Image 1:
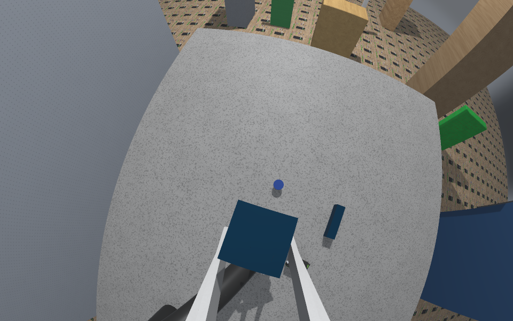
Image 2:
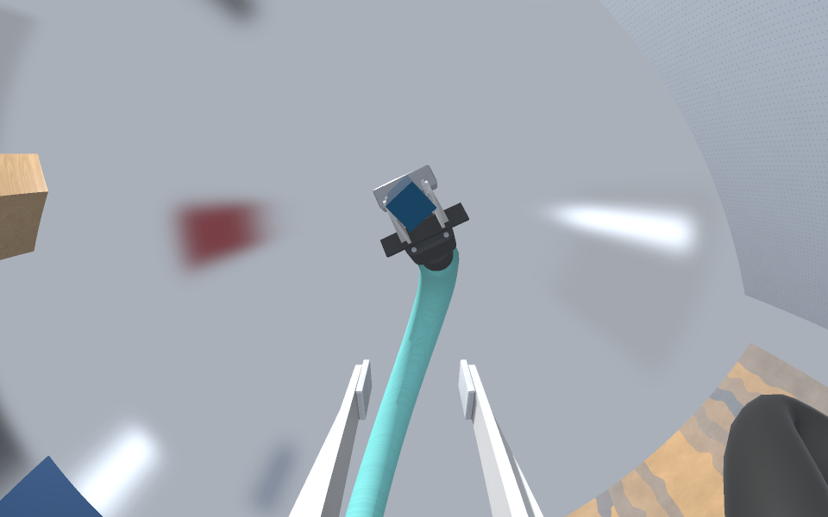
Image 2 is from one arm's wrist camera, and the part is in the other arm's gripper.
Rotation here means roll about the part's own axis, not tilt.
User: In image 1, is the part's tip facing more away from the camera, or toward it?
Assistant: away
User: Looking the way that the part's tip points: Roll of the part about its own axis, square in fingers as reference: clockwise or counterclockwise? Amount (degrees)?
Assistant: 18 deg clockwise
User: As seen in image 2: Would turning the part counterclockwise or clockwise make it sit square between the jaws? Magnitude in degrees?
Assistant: 18 deg clockwise
